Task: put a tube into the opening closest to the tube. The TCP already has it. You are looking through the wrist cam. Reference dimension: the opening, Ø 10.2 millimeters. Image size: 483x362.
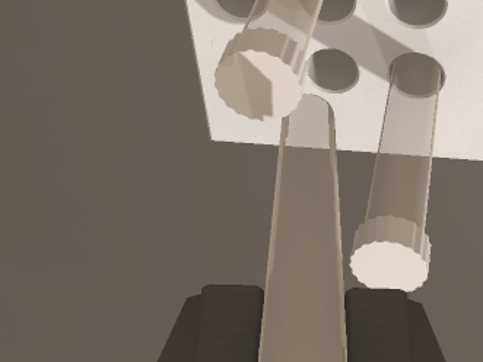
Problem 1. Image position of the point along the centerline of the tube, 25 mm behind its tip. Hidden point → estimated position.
(306,180)
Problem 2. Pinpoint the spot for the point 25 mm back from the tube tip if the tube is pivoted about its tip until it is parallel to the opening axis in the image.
(278,219)
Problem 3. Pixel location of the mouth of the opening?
(331,71)
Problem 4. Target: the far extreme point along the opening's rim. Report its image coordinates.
(325,90)
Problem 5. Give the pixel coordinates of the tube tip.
(308,116)
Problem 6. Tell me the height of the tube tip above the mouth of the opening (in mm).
16.6
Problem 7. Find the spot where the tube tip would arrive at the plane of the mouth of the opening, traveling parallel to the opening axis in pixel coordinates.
(324,61)
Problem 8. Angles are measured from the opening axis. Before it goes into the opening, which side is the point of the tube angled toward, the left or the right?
It's angled toward the left.
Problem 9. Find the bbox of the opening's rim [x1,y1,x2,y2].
[305, 50, 357, 91]
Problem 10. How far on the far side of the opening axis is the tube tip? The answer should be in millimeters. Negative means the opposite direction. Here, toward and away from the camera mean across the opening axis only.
-1.9
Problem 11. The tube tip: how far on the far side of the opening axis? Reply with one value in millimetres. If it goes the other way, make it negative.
-1.9
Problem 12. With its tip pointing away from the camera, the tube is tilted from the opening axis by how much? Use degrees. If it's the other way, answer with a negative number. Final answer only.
20
